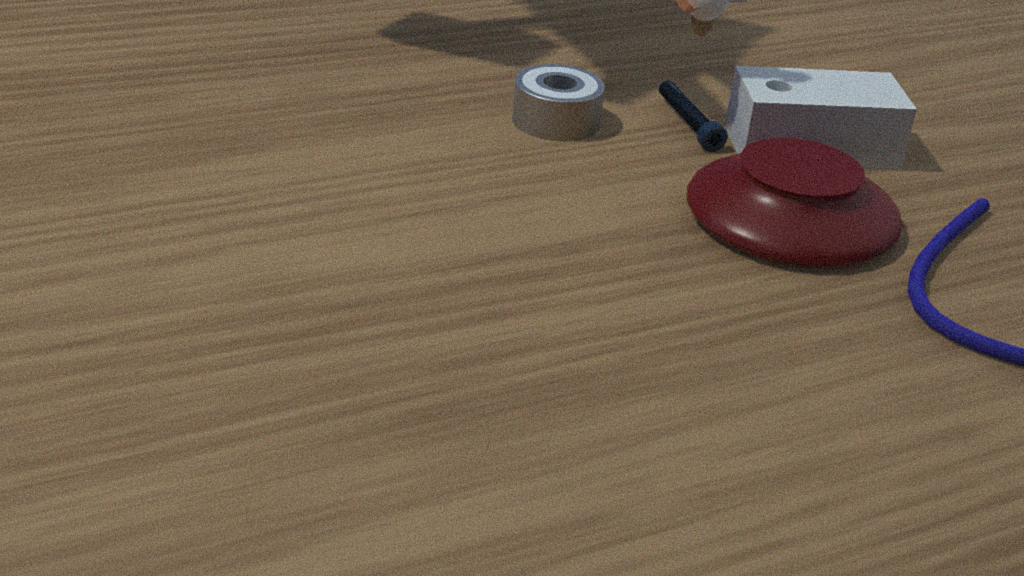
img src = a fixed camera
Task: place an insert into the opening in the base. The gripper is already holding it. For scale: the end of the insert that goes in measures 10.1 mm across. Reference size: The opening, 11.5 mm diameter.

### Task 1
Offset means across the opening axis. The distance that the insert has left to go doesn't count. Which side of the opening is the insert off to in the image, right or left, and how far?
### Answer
Left, 36.9 mm
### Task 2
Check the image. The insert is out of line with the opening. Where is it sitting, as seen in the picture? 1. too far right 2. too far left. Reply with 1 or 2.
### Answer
2
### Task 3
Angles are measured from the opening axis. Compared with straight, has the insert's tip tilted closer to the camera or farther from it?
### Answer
Farther from the camera.
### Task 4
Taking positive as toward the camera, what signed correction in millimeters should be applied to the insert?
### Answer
+9.5 mm
